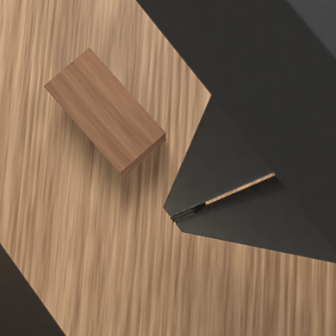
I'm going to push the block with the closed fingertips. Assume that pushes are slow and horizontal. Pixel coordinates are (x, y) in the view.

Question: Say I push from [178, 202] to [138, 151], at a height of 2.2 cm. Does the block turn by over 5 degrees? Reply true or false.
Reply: false
